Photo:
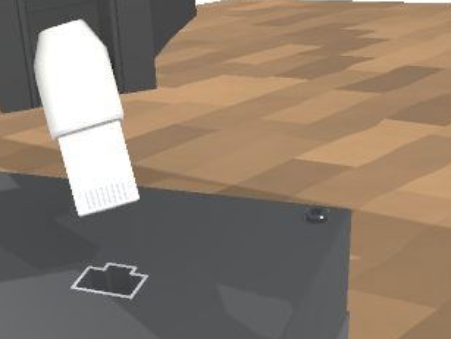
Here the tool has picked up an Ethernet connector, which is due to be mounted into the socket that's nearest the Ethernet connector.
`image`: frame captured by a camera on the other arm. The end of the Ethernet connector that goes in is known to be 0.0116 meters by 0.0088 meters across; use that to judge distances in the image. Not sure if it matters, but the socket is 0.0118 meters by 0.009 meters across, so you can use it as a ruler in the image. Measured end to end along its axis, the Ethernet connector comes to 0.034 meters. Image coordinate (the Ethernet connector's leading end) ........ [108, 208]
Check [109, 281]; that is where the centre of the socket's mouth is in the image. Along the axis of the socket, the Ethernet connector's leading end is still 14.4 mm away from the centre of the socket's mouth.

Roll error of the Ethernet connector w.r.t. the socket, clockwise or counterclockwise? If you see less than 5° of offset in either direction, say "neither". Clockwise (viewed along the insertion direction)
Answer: counterclockwise

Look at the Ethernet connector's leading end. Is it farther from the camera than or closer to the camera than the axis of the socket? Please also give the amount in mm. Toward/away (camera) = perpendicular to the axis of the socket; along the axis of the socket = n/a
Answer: farther, 3.1 mm

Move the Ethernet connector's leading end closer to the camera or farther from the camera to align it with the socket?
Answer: closer

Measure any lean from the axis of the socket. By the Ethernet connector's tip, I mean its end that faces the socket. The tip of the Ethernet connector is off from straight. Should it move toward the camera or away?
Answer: away

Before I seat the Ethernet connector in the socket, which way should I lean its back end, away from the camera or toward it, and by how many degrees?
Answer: Toward the camera, by 31 degrees.

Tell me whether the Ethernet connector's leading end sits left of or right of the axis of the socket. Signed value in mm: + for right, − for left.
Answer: 1.7

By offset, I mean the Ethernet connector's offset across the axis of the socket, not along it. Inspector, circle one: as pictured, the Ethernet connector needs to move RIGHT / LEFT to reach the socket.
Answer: Left

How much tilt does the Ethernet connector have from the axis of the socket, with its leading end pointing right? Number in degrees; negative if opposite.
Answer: 8
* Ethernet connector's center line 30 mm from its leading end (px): [67, 51]
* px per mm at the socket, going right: 5.2
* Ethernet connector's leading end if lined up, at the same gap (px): [101, 217]
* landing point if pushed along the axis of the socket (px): [116, 272]
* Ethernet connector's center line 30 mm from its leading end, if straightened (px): [90, 53]
